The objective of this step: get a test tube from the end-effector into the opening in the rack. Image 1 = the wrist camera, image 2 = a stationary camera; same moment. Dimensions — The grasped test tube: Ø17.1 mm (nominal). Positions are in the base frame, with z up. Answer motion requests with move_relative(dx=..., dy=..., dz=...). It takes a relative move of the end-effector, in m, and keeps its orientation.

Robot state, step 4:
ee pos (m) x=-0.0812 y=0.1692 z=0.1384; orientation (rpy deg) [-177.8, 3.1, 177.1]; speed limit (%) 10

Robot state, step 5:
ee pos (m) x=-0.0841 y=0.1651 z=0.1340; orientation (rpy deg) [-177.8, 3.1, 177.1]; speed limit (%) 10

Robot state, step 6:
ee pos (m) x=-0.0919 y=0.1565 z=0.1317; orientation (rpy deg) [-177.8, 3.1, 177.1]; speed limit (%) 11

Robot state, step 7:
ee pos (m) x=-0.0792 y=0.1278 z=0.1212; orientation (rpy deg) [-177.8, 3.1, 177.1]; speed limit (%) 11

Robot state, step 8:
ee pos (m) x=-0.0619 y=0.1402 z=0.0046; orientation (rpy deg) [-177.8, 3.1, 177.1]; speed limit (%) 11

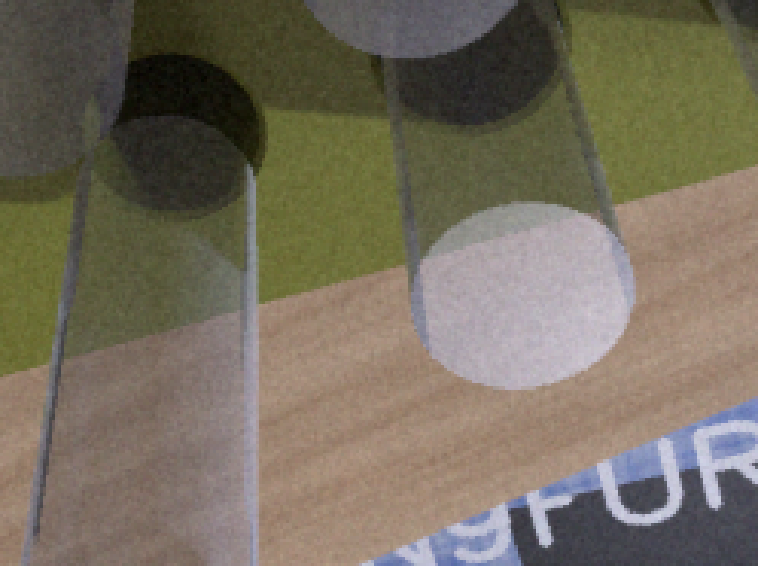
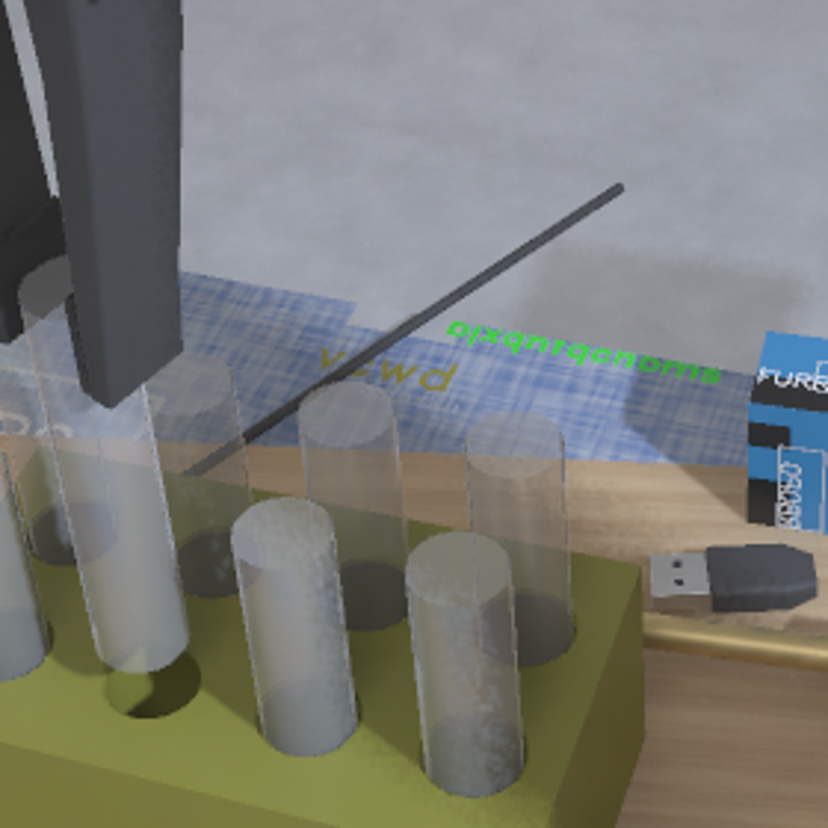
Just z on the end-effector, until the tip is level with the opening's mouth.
move_relative(dx=0.0000, dy=0.0000, dz=-0.0101)
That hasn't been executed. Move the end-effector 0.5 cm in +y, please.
move_relative(dx=0.0000, dy=0.0050, dz=0.0000)
